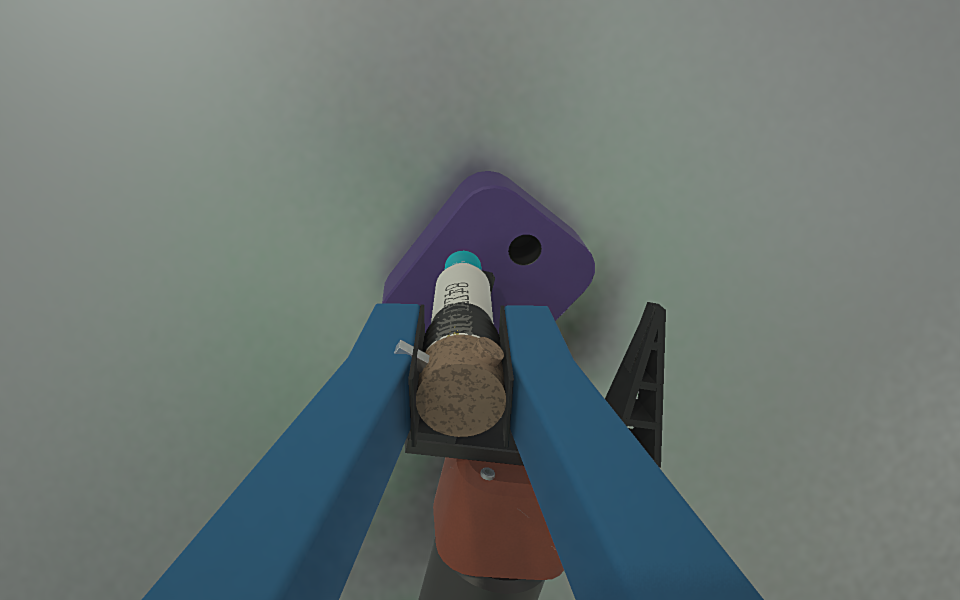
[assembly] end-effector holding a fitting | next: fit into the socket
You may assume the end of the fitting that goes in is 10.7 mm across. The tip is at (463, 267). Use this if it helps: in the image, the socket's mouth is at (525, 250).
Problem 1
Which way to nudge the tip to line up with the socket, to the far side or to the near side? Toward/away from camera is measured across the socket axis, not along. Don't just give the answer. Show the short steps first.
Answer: Tip at (463, 267), socket at (525, 250)
Gap along the axis ≈ 18.7 mm
Pushed straight in, it lands at (459, 242)
Its miss has a component of 27.0 px to the near side
Scale that way ≈ 2.77 px/mm
Offset = 27.0 / 2.77 = 9.7 mm
=> far side
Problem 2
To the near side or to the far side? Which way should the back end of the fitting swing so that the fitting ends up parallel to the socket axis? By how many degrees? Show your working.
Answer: Tip at (463, 267)
50 mm back along its center line: (461, 360)
If it were straight, that would be at (479, 370)
The difference has a component of 14.1 px to the near side
At about 3.87 px/mm, that's 14.1 / 3.87 = 3.6 mm
Its back end leans asin(3.6 / 50) = 4° that way, so its tip points to the far side
=> far side, 4°
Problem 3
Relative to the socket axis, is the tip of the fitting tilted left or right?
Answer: right
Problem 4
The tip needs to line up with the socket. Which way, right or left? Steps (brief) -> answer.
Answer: Tip at (463, 267), socket at (525, 250)
Gap along the axis ≈ 18.7 mm
Pushed straight in, it lands at (459, 242)
Its miss has a component of 60.9 px left
Scale that way ≈ 3.04 px/mm
Offset = 60.9 / 3.04 = 20.0 mm
=> right
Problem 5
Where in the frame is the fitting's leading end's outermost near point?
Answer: (458, 251)
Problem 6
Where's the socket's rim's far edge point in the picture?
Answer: (528, 264)
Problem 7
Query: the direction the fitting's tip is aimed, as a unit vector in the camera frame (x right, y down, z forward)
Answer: [-0.02, -0.45, 0.89]
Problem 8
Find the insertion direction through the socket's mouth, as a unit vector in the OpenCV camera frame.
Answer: [-0.10, -0.49, 0.87]
